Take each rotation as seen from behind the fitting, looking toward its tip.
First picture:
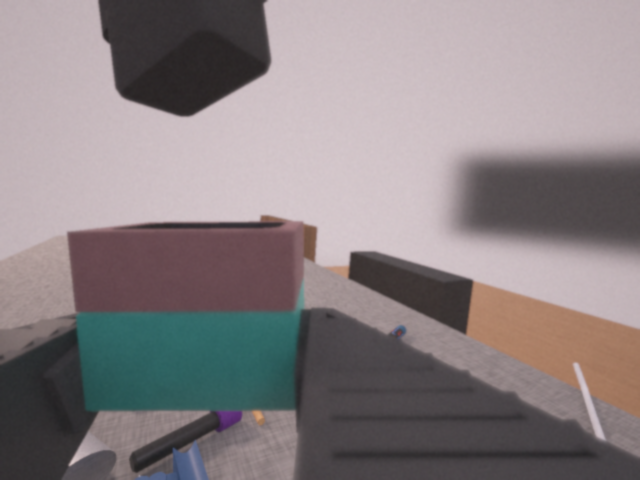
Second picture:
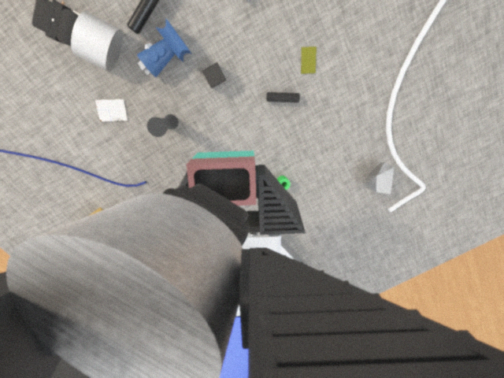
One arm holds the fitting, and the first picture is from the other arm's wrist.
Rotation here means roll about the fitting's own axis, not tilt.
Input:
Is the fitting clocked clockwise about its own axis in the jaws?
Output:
Yes
